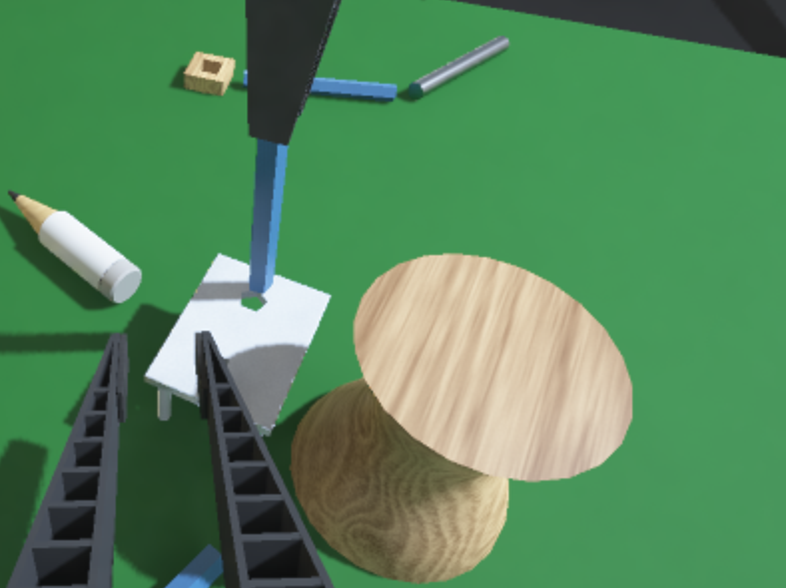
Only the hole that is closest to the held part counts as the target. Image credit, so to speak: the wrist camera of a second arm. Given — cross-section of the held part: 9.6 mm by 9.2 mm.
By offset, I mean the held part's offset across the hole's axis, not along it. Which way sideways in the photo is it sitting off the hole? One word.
right

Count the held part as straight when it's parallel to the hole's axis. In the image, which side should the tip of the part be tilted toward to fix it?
Left

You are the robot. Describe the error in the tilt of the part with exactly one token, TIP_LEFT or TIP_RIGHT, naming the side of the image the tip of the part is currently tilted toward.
TIP_RIGHT

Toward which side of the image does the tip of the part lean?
Right

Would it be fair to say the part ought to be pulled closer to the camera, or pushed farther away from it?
pulled

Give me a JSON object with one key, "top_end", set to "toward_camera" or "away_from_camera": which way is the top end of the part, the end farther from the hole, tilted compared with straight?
{"top_end": "toward_camera"}

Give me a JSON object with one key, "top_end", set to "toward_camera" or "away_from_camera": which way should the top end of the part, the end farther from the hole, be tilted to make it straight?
{"top_end": "away_from_camera"}

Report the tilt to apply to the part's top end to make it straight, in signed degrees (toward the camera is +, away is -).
-3.0°
